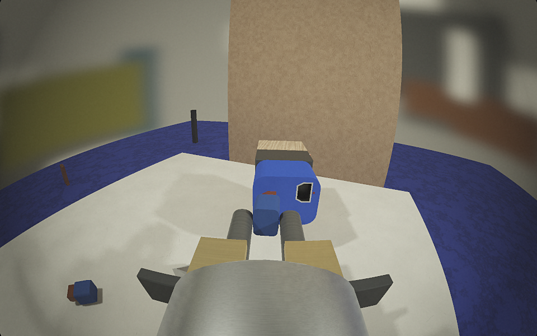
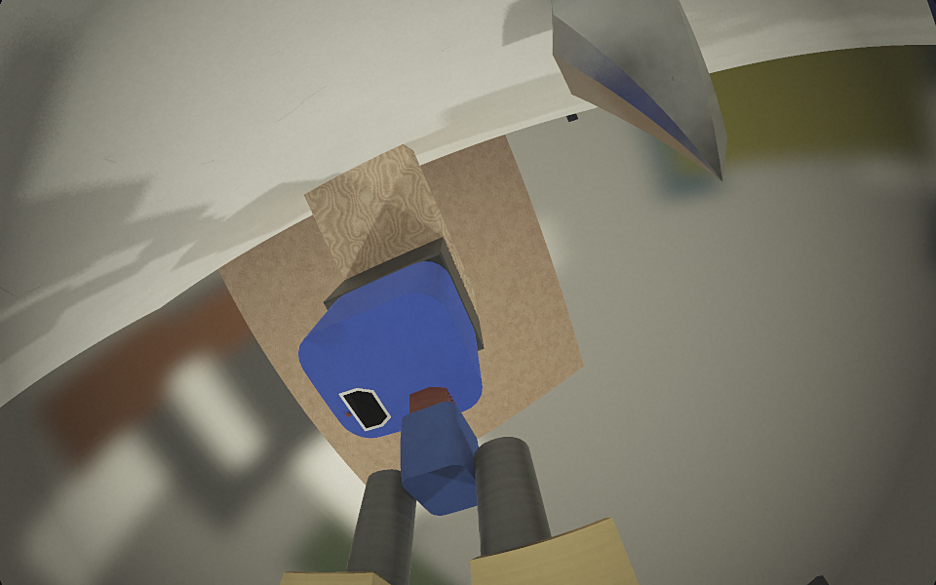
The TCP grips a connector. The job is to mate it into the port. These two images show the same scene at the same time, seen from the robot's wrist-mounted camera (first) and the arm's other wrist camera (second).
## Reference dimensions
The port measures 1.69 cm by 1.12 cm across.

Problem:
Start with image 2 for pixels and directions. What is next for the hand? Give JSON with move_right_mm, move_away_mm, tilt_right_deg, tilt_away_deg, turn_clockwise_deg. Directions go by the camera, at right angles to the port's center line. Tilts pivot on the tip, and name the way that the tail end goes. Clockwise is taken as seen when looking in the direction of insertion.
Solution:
{"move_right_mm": -23.0, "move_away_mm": 18.4, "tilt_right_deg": -6, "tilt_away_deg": -2, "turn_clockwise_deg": 0}

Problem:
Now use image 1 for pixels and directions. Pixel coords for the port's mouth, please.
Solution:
[304, 192]

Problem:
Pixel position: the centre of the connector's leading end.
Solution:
[268, 200]

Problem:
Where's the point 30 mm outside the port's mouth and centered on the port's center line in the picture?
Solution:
[310, 213]

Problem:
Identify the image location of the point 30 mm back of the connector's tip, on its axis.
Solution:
[265, 221]

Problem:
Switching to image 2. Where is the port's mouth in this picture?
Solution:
[366, 408]

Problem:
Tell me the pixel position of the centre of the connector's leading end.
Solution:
[437, 406]

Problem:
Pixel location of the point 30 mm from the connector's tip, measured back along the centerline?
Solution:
[445, 484]

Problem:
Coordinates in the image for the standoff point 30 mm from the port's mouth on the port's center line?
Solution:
[347, 469]

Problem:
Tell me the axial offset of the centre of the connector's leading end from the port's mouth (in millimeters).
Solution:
13 mm

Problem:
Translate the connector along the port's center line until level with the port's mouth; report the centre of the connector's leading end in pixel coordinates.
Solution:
[438, 383]

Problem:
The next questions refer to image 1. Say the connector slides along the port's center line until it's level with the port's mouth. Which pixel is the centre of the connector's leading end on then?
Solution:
[268, 192]
